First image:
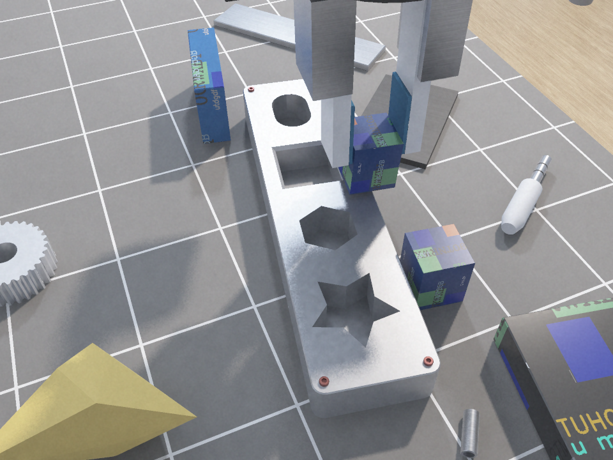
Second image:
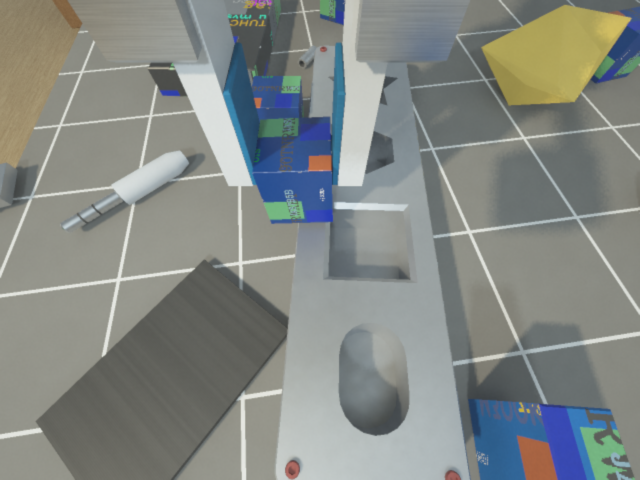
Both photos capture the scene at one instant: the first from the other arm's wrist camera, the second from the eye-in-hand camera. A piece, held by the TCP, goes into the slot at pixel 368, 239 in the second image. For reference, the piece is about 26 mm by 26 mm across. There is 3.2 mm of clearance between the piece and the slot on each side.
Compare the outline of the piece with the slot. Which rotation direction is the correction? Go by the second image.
Clockwise

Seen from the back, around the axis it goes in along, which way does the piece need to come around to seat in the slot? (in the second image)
Clockwise

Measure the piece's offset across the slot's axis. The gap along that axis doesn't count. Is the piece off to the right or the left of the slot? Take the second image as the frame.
It's off to the left.

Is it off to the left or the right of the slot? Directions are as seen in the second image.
left

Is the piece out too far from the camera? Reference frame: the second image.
Yes

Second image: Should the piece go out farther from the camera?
No

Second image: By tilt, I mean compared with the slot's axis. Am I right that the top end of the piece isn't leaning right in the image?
Yes
